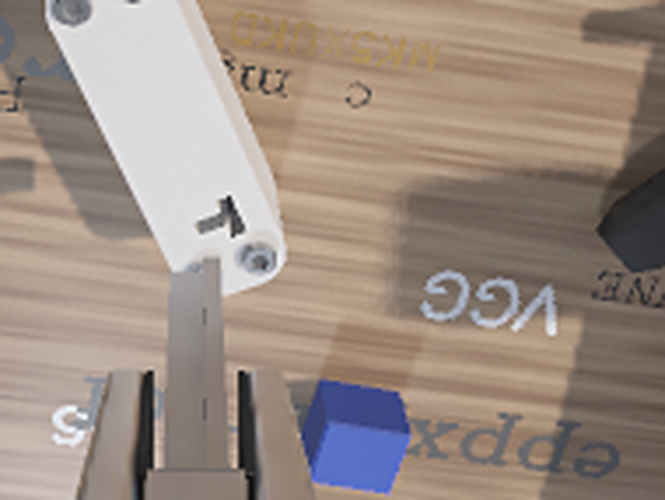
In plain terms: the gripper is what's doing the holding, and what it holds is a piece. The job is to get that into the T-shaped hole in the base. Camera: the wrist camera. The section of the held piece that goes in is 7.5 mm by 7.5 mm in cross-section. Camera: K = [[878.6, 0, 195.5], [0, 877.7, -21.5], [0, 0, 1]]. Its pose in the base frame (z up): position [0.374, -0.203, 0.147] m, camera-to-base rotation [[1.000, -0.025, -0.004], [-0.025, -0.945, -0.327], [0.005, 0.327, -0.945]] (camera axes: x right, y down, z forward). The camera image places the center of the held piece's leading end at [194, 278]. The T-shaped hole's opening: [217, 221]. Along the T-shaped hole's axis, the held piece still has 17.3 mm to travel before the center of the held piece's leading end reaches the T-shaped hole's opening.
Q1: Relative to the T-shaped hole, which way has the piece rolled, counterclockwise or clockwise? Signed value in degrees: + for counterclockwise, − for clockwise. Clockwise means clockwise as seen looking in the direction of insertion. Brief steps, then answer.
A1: Across its tip, its midline runs from [169, 278] to [219, 277]
Matched to the T-shaped hole, that would run from [171, 285] to [218, 270]
So it's rolled about 22° clockwise
=> -22
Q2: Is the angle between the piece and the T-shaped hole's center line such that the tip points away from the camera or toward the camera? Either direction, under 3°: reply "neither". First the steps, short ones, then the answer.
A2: Tip at [194, 278]
30 mm back along its center line: [195, 443]
If it were straight, that would be at [195, 443]
The difference has a component of 0.0 px away from the camera
At about 6.57 px/mm, that's 0.0 / 6.57 = 0.0 mm
Its back end leans asin(0.0 / 30) = 0° that way
=> neither
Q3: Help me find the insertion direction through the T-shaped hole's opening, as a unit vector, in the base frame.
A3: [0.00, 0.00, -1.00]
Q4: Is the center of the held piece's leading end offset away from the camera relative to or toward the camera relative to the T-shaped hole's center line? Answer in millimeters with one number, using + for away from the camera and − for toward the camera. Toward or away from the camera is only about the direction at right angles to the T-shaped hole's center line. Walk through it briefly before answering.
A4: Tip at [194, 278], T-shaped hole at [217, 221]
Gap along the axis ≈ 17.3 mm
Pushed straight in, it lands at [194, 211]
Its miss has a component of 10.5 px toward the camera
Scale that way ≈ 5.07 px/mm
Offset = 10.5 / 5.07 = 2.1 mm
=> -2.1
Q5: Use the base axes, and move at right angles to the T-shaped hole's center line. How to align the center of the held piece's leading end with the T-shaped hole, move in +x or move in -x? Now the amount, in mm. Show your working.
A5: Move right ≈ 3.9 mm, along [1.00, 0.00, 0.00]
Move away from the camera ≈ 2.1 mm, along [0.00, -1.00, 0.00]
x: 3.9 × 1.0 + 2.1 × 0.0 = 3.9 mm
=> 3.9 mm +x
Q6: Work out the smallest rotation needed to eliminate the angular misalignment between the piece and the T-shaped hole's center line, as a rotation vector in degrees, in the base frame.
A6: [0, 0, 0]
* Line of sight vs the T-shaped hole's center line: 35°
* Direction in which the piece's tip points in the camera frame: [0.00, -0.33, 0.95]
